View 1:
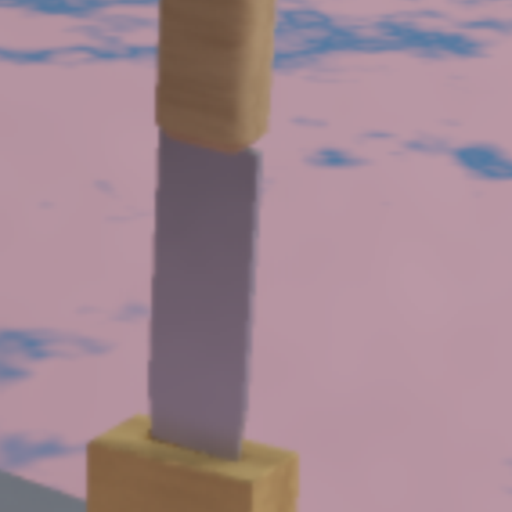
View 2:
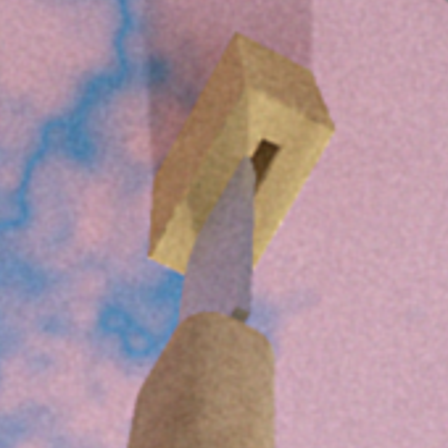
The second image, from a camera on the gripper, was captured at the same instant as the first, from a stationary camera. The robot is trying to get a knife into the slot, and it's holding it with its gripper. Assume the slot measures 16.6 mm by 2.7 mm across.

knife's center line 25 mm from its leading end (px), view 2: (214, 280)

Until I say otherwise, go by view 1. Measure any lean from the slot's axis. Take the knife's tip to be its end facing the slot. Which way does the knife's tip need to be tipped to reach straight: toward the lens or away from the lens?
Toward the lens, by 3.8°.

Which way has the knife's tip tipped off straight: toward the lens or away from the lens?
Away from the lens, by 3.8°.
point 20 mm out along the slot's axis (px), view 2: (248, 252)
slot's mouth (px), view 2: (240, 195)
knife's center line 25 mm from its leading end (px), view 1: (203, 285)
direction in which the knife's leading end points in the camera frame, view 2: [0.06, -0.32, 0.94]
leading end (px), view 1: (194, 448)
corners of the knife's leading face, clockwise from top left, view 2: (244, 154), (250, 157), (200, 243), (194, 240)
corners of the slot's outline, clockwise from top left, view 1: (139, 436), (149, 430), (248, 455), (238, 461)
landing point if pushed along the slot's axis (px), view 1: (194, 452)
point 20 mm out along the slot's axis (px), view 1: (195, 312)

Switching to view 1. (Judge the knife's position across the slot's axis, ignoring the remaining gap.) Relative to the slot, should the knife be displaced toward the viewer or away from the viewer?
Away from the viewer

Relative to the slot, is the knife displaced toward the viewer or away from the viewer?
Toward the viewer

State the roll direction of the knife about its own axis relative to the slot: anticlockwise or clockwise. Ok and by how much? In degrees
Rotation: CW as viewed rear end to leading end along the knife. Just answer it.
0.3° anticlockwise
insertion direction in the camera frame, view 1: [-0.03, 0.91, 0.41]
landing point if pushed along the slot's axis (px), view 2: (221, 198)
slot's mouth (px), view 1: (193, 445)
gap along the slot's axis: 0.6 mm
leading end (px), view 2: (222, 199)

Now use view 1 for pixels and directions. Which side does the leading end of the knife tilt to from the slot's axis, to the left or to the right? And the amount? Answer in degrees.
1.7° left
